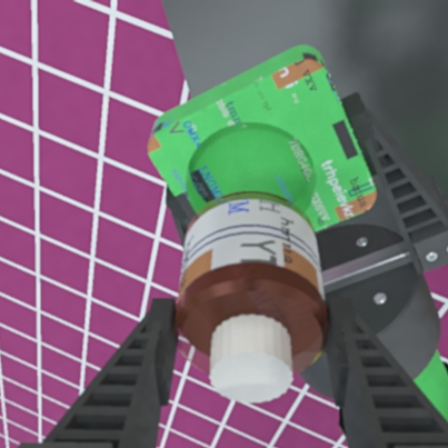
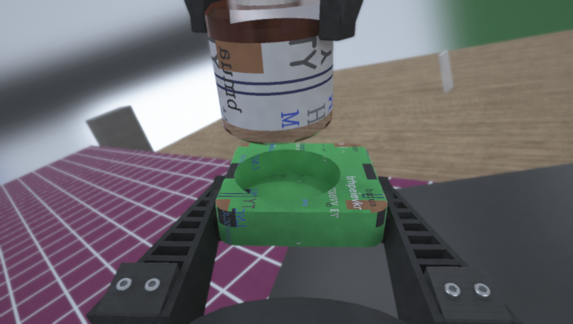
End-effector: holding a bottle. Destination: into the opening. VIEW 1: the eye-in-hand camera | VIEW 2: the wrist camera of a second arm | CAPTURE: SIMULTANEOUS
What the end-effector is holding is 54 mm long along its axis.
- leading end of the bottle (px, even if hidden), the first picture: (250, 241)
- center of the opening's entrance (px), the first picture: (250, 184)
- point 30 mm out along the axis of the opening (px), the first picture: (250, 231)
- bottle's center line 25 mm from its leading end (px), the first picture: (250, 296)
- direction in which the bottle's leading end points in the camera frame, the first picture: [0.03, -0.66, 0.75]
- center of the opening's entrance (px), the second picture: (287, 171)
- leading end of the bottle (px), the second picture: (277, 121)
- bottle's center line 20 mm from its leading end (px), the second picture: (273, 69)
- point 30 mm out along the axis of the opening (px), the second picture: (286, 103)
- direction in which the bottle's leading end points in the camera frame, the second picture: [0.05, 0.85, 0.52]
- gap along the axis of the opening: 25 mm
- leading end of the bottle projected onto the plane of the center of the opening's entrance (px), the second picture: (279, 178)
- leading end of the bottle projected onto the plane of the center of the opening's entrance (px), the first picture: (250, 201)
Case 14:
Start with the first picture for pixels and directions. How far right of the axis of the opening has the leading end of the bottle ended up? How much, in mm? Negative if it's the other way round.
0
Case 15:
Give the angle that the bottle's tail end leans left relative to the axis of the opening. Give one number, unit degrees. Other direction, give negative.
0.0
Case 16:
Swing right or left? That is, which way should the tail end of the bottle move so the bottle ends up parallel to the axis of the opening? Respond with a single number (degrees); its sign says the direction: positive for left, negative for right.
0.0
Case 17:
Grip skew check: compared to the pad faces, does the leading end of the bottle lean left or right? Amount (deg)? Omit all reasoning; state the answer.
0.0°
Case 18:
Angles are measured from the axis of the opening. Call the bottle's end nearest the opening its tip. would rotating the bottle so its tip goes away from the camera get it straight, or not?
yes
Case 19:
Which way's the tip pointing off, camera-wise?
Toward the camera.
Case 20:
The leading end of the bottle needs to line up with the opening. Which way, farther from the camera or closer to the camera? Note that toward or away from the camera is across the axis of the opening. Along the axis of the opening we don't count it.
closer
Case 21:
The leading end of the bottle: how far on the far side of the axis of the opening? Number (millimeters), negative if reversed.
7
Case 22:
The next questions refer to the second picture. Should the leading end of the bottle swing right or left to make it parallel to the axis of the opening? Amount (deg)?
2.4° left
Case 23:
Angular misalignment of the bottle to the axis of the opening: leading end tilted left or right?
right
